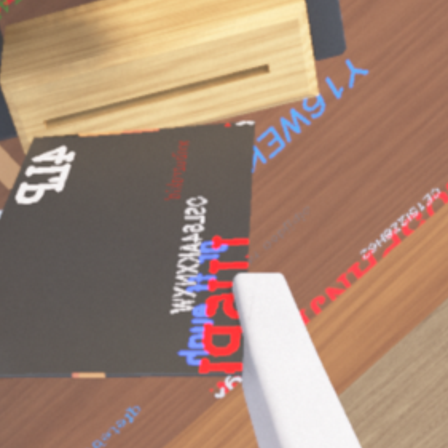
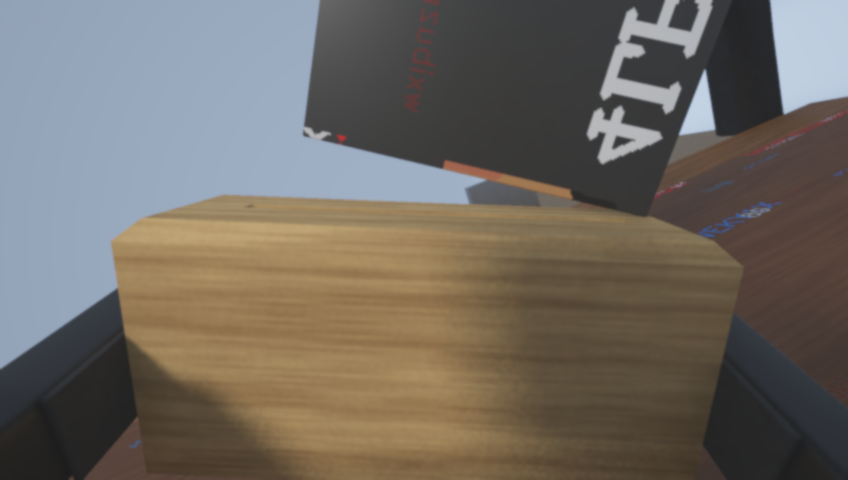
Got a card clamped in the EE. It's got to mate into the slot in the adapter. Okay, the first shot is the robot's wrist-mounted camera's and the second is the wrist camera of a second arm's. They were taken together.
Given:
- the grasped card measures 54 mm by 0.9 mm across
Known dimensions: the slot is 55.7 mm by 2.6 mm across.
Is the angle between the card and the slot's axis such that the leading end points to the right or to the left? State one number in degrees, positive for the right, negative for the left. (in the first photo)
10.7
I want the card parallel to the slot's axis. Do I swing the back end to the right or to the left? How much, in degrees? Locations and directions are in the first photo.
10.7 deg right
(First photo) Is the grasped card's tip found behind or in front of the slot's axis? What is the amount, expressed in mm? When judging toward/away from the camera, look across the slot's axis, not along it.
5.5 mm behind
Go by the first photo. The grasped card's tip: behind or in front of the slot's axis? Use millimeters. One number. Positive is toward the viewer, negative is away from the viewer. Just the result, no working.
-5.5
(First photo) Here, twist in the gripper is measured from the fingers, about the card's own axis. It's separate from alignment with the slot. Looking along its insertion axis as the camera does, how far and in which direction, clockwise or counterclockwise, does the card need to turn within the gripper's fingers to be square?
It needs to turn 10.2° clockwise in the fingers.
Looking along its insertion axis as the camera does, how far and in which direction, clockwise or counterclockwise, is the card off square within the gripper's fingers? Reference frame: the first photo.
It's 10.2° counterclockwise off square in the fingers.
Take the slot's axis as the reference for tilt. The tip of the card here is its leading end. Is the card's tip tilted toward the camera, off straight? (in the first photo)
No.
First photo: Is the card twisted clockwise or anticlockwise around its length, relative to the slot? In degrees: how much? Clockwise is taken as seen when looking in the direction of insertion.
5.3 deg clockwise
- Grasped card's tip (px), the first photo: [141, 130]
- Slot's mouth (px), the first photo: [154, 97]
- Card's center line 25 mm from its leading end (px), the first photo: [127, 185]
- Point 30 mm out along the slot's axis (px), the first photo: [166, 162]
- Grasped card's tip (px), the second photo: [470, 175]
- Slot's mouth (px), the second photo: [437, 213]
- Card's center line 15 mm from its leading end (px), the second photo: [496, 73]
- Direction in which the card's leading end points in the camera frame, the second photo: [-0.21, 0.93, 0.30]
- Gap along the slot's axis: 5.1 mm
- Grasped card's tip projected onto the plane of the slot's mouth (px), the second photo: [468, 208]
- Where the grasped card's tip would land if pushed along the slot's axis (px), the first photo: [139, 120]
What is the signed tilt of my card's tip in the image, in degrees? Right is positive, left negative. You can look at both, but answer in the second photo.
-10.6°
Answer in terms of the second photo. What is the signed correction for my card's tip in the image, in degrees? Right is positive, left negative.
10.6°
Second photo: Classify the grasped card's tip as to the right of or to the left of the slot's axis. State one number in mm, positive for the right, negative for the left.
4.7
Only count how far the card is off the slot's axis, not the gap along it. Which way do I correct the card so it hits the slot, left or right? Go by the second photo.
left
